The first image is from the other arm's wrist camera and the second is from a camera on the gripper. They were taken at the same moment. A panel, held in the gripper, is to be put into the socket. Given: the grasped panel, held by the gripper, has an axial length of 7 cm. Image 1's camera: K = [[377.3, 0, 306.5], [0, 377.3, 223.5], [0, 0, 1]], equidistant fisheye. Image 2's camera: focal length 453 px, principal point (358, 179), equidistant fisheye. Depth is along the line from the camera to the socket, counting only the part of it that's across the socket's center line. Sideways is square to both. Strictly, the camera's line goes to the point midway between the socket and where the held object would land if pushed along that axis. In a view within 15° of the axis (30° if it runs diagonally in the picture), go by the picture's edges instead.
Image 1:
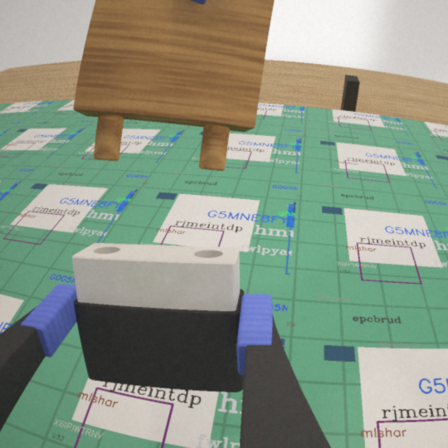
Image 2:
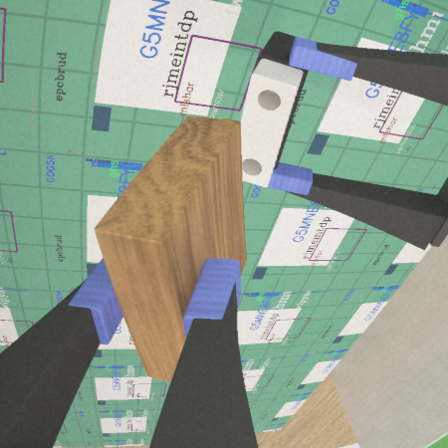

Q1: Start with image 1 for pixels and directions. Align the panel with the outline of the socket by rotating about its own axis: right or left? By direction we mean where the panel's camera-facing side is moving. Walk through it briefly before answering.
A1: Across its leading end, its midline runs from (93, 159) to (224, 171)
Matched to the socket, that would run from (98, 159) to (224, 171)
So it's rolled about 14° right
Answer: Left
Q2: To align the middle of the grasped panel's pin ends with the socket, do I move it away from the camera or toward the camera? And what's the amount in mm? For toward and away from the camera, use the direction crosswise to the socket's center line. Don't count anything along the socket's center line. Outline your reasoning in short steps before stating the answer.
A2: Image 1: leading end at (158, 164), socket at (155, 252)
Image 2: leading end at (231, 172), socket at (259, 135)
Let g be the gap along the axis, d the offset away from image 1's camera, and s the offset to the right in image 1
s ≈ 1.6 mm
In image 1 it looks 26.9 mm out along the axis: 0.97 g + 0.26 d = 26.9
In image 2 it looks -4.5 mm across the axis (right is positive): -0.92 d - 0.4 s = -4.5
Solving: g = 26.6 mm, d = 4.2 mm
Answer: 4.2 mm toward
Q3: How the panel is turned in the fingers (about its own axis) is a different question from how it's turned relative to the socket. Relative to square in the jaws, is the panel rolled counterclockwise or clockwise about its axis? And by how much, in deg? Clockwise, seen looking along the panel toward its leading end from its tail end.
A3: 1 degree clockwise
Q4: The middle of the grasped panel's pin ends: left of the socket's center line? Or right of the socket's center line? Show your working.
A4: Leading end at (158, 164), socket at (155, 252)
Gap along the axis ≈ 26.7 mm
Pushed straight in, it lands at (160, 248)
Its miss has a component of 4.8 px right
Scale that way ≈ 3.08 px/mm
Offset = 4.8 / 3.08 = 1.6 mm
Answer: Right
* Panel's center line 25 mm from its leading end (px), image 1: (169, 85)
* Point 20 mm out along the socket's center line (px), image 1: (153, 187)
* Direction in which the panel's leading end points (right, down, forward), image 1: [-0.13, 0.98, 0.13]
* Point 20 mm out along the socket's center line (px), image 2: (247, 165)
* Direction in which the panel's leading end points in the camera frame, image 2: [0.06, -0.53, 0.84]
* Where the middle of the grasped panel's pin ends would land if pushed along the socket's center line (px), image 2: (249, 131)
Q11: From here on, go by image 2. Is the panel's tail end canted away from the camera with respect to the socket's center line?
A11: No
